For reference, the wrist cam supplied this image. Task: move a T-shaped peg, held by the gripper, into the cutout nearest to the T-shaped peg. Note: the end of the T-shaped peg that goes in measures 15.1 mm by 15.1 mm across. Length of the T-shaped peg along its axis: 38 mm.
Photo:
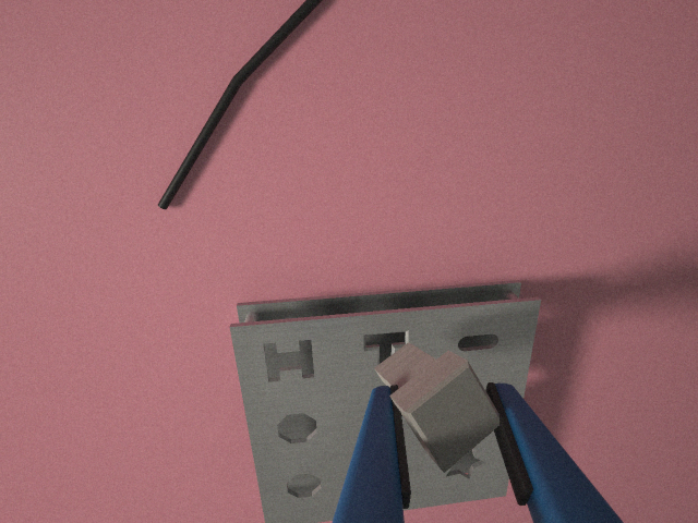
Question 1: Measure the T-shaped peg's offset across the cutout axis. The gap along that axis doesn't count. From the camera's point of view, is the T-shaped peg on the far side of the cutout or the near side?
The near side

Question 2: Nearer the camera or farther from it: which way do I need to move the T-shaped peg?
Farther from it.

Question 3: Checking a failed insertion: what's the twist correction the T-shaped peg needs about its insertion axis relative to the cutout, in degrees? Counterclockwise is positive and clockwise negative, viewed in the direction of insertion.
-26.8°

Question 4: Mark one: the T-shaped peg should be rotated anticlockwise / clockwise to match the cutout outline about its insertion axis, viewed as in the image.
clockwise

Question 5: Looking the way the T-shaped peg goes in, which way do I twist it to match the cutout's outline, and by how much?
Clockwise, 26.8°

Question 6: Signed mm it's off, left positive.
-3.0 mm

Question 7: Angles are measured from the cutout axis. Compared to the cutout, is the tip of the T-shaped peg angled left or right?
Left.

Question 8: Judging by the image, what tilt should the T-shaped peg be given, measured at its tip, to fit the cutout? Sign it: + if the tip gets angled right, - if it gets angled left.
14.7°

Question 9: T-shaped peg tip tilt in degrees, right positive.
-14.7

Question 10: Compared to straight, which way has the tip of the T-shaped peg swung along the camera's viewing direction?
Away from the camera

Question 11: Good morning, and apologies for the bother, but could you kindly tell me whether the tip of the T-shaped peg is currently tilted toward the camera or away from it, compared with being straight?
Away
